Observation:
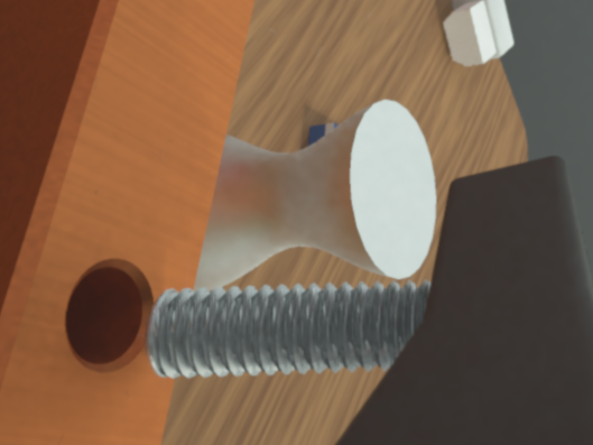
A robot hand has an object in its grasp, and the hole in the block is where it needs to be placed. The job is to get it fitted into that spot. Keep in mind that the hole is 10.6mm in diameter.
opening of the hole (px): x=112, y=314
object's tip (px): x=164, y=333
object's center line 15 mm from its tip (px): x=294, y=328
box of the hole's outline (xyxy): [71, 266, 148, 364]
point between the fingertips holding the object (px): x=539, y=293
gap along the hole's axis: 3.8 mm
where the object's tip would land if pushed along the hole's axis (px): x=138, y=334
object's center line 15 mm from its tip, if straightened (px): x=274, y=327
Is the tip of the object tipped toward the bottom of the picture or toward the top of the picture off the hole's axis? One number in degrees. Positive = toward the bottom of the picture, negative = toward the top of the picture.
-1.0
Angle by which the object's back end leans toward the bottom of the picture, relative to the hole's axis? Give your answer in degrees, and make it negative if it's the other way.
1.0
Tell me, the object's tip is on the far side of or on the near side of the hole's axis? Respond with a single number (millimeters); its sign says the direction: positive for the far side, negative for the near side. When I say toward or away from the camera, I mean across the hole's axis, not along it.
3.9
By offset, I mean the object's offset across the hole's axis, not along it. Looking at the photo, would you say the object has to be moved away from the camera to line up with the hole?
No
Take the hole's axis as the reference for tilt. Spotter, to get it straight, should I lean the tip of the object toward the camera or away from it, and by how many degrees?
Away from the camera, 18.3°
